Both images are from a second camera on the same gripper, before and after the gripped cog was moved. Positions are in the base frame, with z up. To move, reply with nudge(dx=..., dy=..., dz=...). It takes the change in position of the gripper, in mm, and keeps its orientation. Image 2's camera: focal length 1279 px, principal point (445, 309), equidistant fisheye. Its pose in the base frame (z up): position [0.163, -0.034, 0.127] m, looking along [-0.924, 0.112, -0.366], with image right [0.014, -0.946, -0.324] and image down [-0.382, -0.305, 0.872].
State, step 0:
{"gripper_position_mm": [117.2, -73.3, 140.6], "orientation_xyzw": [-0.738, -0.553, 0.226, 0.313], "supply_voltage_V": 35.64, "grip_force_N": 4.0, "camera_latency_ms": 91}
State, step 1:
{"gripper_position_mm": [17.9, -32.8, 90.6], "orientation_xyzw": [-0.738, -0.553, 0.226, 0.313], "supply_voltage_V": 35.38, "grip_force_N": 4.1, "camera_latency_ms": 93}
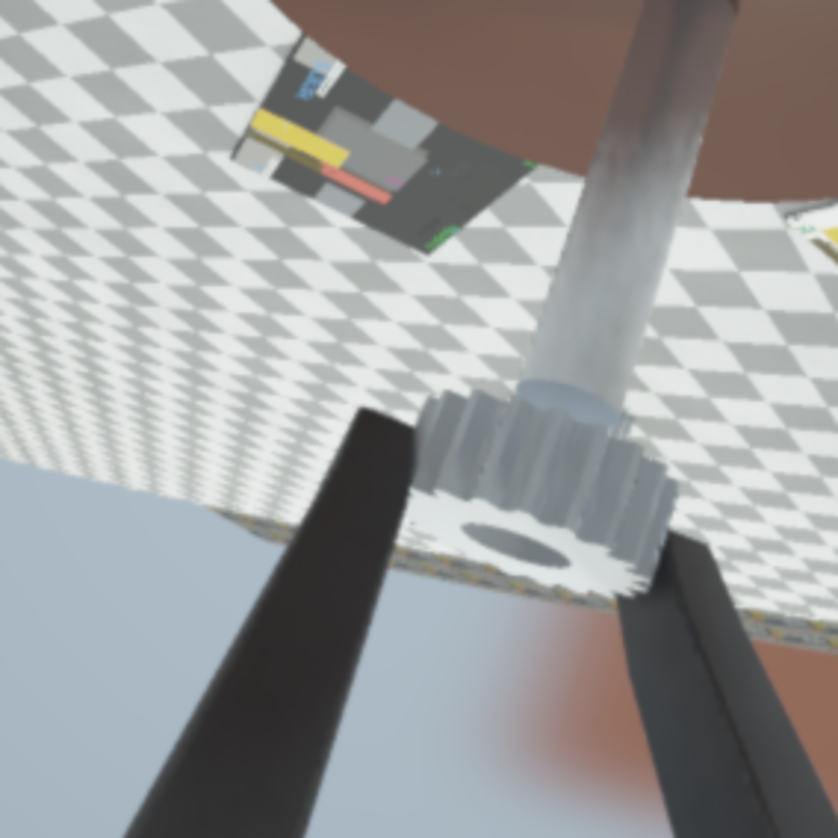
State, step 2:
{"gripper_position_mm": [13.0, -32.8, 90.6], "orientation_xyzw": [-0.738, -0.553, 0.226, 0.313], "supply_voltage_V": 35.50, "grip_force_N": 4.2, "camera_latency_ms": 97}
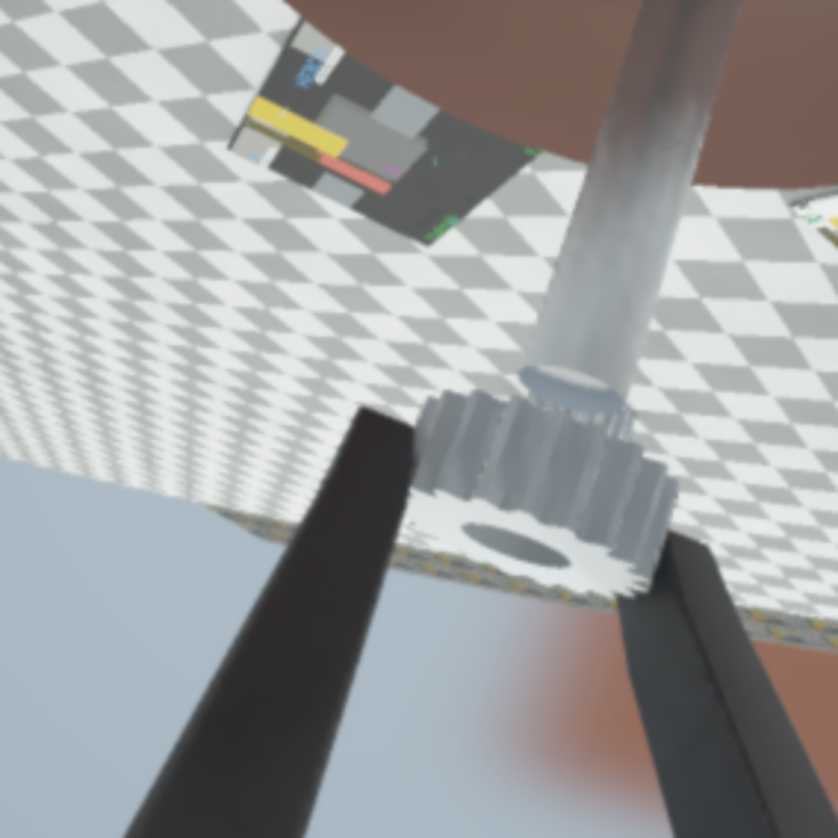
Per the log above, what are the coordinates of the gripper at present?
[13.0, -32.8, 90.6]
